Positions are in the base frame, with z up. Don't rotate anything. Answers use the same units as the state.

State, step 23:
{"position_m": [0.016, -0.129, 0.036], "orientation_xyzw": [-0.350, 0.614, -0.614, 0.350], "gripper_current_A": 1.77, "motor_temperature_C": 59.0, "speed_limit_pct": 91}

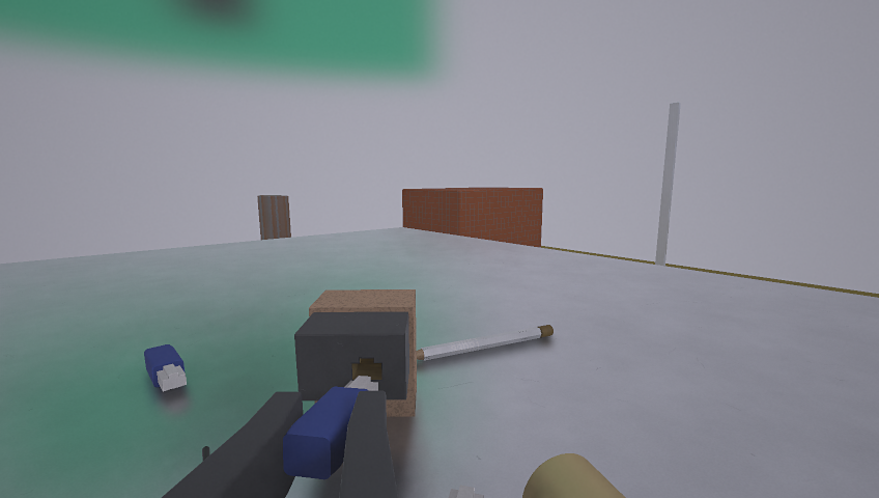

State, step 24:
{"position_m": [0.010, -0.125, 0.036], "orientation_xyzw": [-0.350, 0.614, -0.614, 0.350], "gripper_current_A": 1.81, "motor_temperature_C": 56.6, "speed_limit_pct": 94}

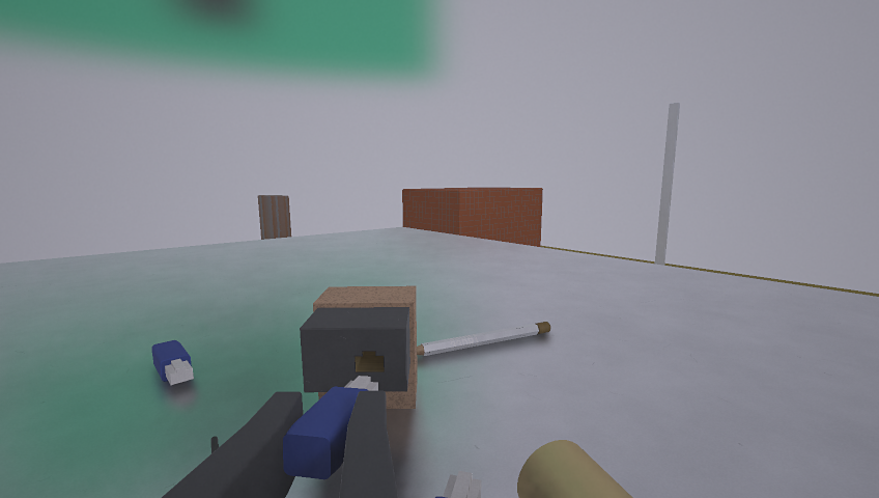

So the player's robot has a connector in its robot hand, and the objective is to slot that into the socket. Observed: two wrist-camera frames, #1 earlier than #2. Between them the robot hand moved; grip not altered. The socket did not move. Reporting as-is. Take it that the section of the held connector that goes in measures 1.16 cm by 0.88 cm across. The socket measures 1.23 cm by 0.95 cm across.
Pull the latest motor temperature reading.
56.6 C

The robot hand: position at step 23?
[0.016, -0.129, 0.036]
